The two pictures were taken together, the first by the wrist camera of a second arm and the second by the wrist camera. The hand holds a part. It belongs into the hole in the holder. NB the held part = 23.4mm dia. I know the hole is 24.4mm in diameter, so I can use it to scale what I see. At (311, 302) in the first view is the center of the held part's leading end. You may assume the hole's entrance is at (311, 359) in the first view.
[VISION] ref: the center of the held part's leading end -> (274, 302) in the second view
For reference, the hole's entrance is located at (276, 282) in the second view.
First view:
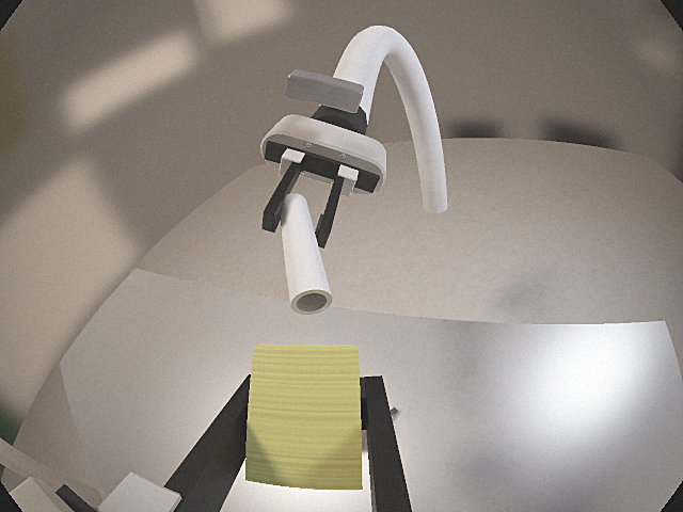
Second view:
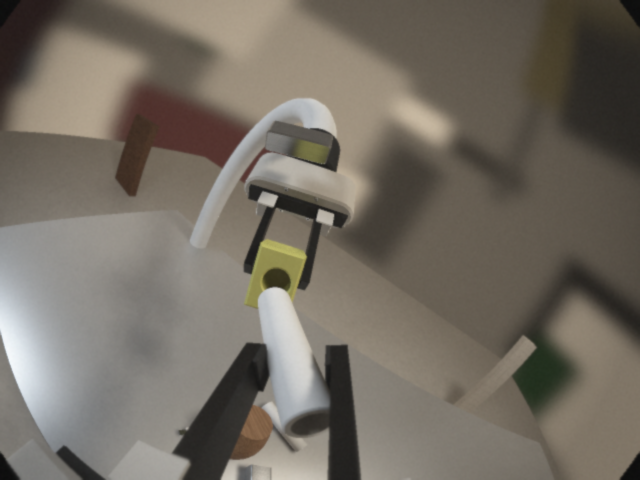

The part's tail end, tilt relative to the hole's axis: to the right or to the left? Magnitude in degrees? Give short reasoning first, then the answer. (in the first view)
Tip at (311, 302)
50 mm back along its center line: (299, 243)
If it were straight, that would be at (315, 233)
The difference has a component of 15.4 px to the left
At about 1.49 px/mm, that's 15.4 / 1.49 = 10.3 mm
Its tail end leans asin(10.3 / 50) = 12° that way, so its tip points to the right
Answer: 12 deg left
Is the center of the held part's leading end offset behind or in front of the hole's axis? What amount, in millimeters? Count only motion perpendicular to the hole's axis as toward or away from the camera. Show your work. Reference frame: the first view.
The first view: tip at (311, 302), hole at (311, 359)
The second view: tip at (274, 302), hole at (276, 282)
Let g be the gap along the axis, d the offset away from the first view's camera, and s the offset to the right in the first view
s ≈ -0.9 mm
In the first view it looks 31.1 mm out along the axis: 0.98 g - 0.22 d = 31.1
In the second view it looks 13.7 mm out along the axis: 0.25 g + 0.96 d + 0.12 s = 13.7
Solving: g = 33.0 mm, d = 5.8 mm
Answer: 5.8 mm behind
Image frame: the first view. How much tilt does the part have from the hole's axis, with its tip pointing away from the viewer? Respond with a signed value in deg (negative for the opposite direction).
-10
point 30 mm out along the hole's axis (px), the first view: (313, 303)
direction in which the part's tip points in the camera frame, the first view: [0.24, 0.69, -0.69]
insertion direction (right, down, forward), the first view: [0.01, 0.81, -0.59]
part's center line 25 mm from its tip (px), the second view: (279, 322)
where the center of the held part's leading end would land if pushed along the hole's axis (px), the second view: (276, 289)
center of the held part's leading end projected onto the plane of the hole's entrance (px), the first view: (309, 362)
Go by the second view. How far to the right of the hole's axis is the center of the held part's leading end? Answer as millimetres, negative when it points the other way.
1.5
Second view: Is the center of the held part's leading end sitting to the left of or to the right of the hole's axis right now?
right
